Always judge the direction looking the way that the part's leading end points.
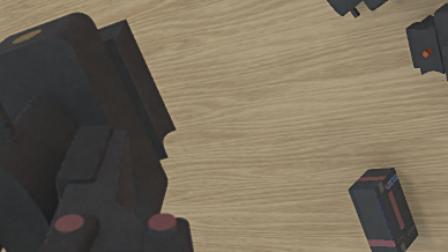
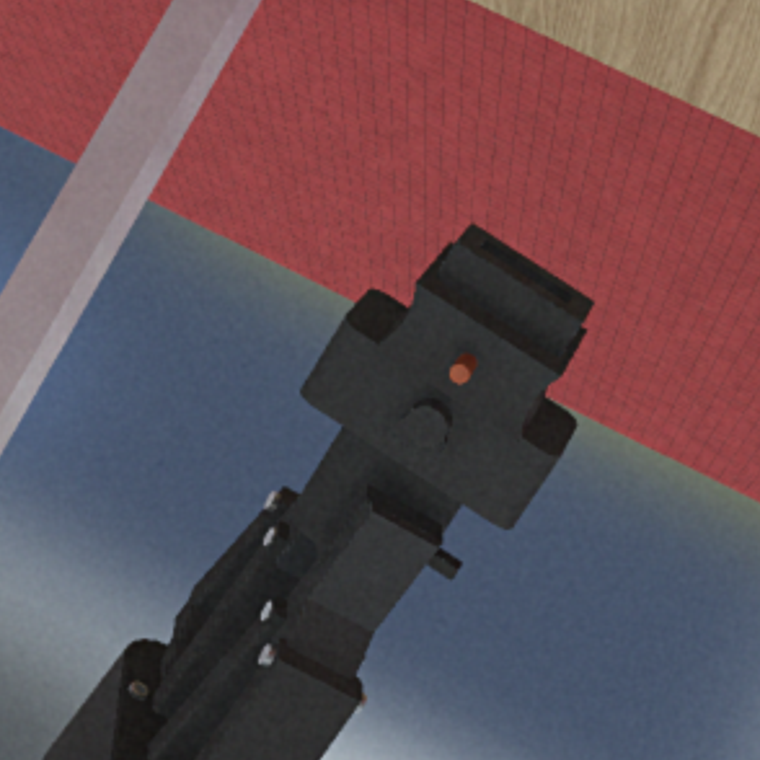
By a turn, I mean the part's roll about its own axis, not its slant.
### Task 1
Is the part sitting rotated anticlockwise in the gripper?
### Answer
Yes
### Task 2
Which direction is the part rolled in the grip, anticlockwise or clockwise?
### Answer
Anticlockwise
